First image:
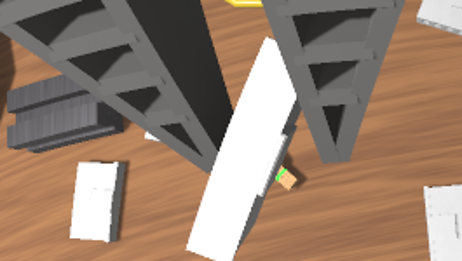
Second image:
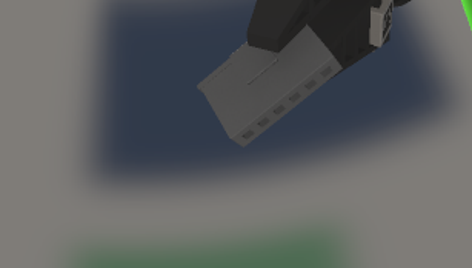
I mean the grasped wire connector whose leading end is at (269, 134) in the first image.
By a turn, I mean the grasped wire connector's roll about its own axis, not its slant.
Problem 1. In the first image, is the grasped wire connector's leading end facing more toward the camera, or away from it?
away
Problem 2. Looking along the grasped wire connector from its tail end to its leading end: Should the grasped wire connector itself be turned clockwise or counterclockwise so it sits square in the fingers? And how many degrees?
counterclockwise, 28 degrees
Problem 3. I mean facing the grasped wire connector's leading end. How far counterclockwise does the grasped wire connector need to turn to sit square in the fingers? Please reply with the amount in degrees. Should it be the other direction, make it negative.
-28
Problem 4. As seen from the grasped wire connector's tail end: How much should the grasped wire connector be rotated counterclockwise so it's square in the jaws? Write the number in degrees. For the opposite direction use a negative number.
28
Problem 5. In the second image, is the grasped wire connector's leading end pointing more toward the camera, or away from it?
toward
